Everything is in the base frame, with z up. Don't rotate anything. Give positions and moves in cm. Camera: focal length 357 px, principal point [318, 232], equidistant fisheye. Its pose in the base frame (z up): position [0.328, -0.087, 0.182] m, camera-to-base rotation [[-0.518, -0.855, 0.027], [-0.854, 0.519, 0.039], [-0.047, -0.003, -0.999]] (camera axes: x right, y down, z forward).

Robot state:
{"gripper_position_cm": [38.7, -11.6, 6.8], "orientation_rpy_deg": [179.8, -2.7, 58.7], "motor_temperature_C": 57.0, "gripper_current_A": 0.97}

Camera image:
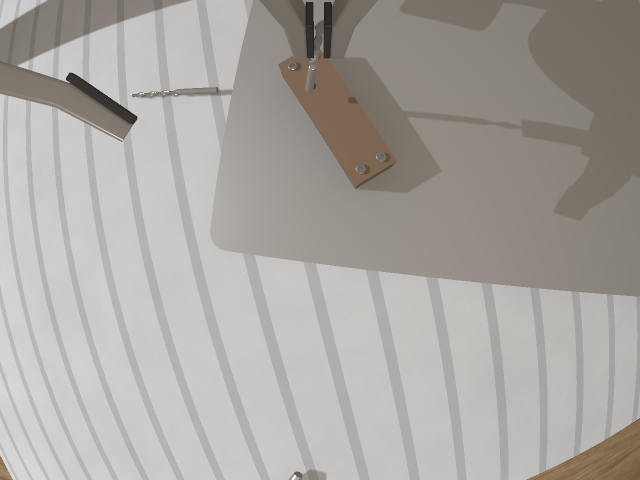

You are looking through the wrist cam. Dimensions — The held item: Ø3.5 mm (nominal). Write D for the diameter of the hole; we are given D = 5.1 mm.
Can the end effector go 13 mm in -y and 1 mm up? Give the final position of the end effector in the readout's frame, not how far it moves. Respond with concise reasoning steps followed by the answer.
Now at [38.7, -11.6, 6.8]
Move by [0.0, -1.3, 0.1]
x: 38.7 + 0.0 = 38.7
y: -11.6 - 1.3 = -12.9
z: 6.8 + 0.1 = 6.9
So: [38.7, -12.9, 6.9]
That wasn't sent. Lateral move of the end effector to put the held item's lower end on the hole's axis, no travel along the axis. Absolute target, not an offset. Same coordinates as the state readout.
[39.3, -12.0, 6.8]
